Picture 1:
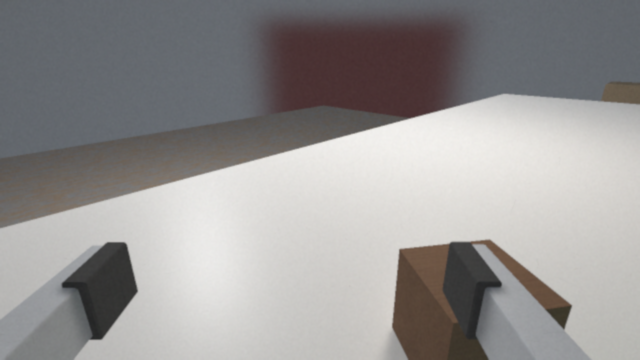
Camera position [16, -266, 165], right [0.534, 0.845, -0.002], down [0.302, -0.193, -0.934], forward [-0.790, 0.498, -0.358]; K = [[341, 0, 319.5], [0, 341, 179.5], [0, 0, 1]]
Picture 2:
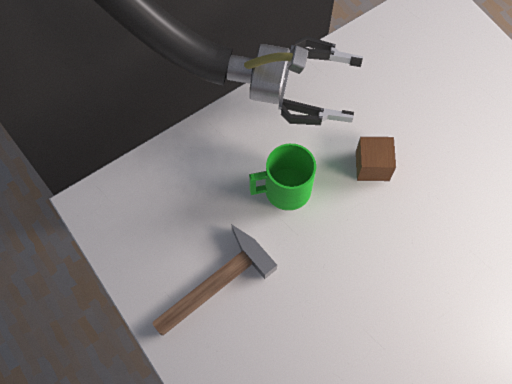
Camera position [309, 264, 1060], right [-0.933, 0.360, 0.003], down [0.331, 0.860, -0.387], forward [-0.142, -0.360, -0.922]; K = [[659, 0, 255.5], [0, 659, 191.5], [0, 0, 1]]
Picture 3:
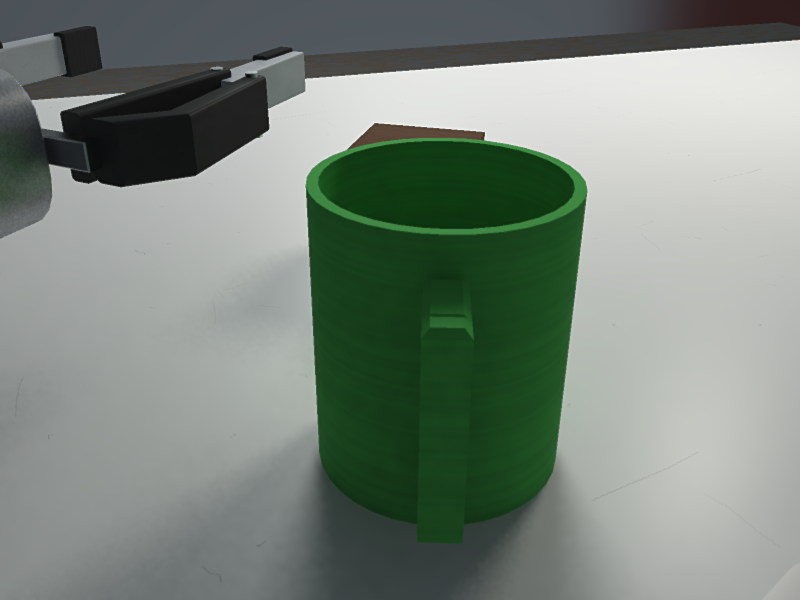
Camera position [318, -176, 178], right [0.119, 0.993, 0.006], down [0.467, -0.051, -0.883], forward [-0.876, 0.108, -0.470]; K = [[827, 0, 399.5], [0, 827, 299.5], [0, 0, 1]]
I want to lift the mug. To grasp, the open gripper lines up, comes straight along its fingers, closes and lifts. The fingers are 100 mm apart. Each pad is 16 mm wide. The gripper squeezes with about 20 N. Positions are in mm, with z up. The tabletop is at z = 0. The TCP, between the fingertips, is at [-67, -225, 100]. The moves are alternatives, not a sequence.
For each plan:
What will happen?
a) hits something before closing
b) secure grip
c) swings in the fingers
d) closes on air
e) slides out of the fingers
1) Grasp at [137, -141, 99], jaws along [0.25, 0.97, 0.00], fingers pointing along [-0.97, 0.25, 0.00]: d
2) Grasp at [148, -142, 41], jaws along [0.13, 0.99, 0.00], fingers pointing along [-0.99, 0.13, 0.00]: b
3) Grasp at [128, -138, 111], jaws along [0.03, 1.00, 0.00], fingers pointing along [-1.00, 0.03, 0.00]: d
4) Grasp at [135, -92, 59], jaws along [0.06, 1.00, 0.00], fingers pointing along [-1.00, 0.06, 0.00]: a
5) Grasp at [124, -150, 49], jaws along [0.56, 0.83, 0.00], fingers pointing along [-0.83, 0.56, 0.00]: b
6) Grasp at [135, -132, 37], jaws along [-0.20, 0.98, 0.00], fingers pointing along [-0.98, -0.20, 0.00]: a
